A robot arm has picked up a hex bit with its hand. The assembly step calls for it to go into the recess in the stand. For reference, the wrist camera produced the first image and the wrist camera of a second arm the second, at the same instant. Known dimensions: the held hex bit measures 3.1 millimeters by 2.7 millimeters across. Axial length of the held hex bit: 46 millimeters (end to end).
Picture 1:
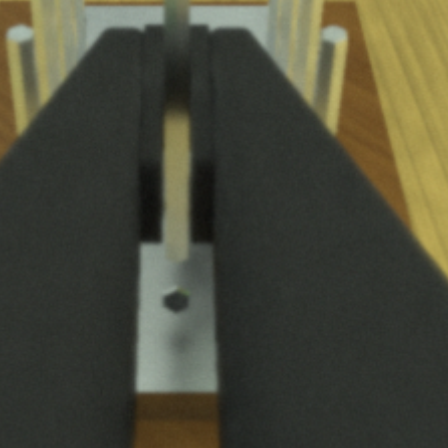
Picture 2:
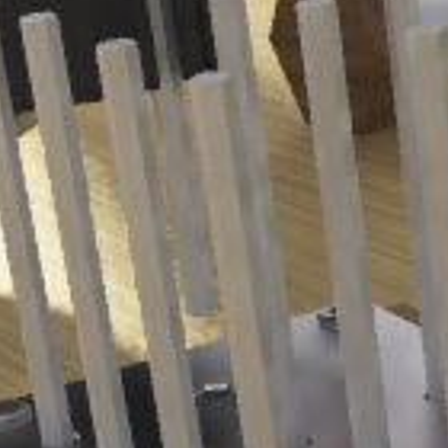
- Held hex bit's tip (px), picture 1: [176, 255]
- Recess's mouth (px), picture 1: [176, 299]
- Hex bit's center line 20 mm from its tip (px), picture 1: [176, 134]
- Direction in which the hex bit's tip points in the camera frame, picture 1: [0.00, 0.80, 0.59]
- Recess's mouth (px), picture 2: [214, 392]
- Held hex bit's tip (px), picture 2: [201, 312]
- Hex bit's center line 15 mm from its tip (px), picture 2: [178, 163]
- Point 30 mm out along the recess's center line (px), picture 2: [167, 96]
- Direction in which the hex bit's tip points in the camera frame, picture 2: [0.11, 0.92, 0.37]
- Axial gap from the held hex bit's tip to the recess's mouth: 8.5 mm
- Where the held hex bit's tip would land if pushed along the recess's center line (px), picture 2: [214, 392]
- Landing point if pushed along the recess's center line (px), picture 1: [176, 299]

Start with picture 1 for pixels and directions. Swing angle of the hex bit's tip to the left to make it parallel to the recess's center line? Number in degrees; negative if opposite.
0

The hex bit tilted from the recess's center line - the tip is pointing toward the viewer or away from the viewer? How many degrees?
0°

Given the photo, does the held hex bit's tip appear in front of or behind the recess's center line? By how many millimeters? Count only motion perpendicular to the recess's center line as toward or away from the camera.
0.0 mm
